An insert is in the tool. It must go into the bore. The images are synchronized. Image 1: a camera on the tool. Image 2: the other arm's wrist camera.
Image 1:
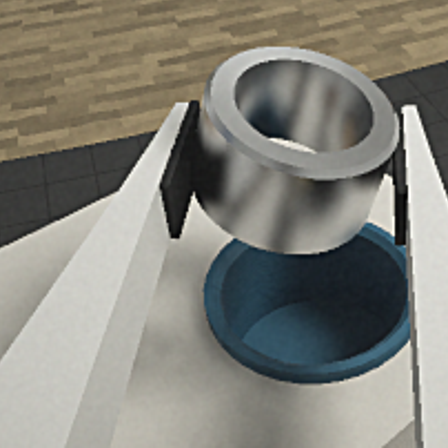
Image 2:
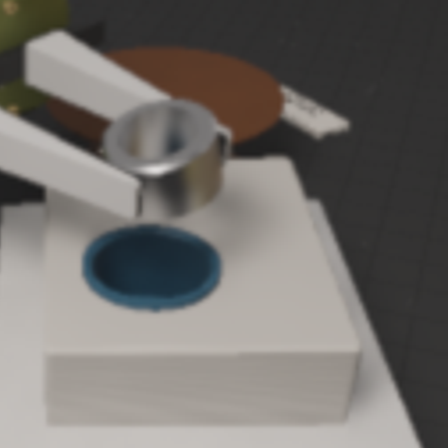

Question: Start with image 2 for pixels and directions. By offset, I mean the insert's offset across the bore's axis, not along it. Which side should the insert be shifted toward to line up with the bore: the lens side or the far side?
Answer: the lens side
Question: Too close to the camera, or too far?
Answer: Too far.
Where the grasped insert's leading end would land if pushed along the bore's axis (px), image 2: (163, 257)
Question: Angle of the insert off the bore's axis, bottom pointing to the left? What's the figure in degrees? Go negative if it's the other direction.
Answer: -12
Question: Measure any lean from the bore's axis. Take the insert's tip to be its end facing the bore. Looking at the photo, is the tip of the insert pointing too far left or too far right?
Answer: It's pointing too far right.
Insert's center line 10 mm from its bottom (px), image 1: (292, 144)
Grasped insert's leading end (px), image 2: (168, 182)
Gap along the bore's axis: 27.6 mm
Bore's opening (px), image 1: (312, 285)
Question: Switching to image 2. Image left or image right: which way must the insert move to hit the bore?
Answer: Image left
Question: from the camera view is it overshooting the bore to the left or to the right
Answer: to the right
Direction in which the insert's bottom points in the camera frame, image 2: [0.26, 0.67, 0.69]
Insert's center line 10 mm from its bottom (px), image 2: (163, 157)
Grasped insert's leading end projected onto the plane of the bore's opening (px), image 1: (291, 281)
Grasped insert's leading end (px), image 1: (281, 182)
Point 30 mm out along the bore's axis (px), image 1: (304, 177)
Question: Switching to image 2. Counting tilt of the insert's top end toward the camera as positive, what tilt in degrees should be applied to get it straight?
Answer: -11°
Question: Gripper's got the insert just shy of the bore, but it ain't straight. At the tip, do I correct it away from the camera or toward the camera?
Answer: Toward
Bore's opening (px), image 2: (151, 261)
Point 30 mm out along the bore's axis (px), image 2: (155, 180)
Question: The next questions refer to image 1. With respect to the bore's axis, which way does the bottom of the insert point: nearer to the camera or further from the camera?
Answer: Further
